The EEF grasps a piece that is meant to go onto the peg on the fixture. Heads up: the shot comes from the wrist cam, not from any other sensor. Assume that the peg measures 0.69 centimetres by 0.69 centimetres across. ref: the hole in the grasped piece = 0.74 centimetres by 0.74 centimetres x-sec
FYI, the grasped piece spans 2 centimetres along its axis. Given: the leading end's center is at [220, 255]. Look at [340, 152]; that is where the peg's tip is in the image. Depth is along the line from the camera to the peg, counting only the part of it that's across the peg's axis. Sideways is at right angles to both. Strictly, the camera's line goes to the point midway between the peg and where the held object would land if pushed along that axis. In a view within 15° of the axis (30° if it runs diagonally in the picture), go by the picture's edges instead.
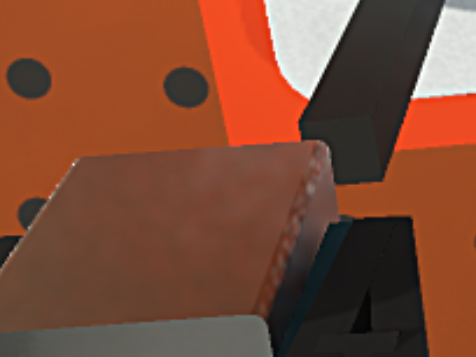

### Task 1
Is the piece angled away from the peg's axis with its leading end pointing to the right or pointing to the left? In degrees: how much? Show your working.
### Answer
Leading end at [220, 255]
10 mm back along its center line: [182, 343]
If it were straight, that would be at [176, 340]
The difference has a component of 6.2 px to the right
At about 13.87 px/mm, that's 6.2 / 13.87 = 0.4 mm
Its back end leans asin(0.4 / 10) = 2° that way, so its leading end points to the left
=> Left, 2 deg
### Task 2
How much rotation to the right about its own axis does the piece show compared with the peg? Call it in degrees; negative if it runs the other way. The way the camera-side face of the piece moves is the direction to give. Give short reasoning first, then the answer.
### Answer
Across its leading end, its midline runs from [96, 264] to [345, 246]
Matched to the peg, that would run from [97, 269] to [344, 241]
So it's rolled about 2° to the right
=> 2
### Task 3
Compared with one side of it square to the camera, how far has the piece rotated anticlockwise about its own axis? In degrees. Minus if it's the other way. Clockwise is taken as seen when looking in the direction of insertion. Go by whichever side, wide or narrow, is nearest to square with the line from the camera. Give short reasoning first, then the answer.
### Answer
Across its leading end, its midline runs from [96, 264] to [345, 246]
Square to the camera, that would run from [100, 211] to [337, 298]
So it's rolled about 29° anticlockwise
=> 29
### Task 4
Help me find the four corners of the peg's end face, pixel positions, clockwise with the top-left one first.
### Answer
[297, 122], [371, 115], [382, 181], [310, 188]
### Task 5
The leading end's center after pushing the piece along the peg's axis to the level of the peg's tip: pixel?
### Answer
[274, 151]
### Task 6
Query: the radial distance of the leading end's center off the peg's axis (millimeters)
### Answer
6.1 mm
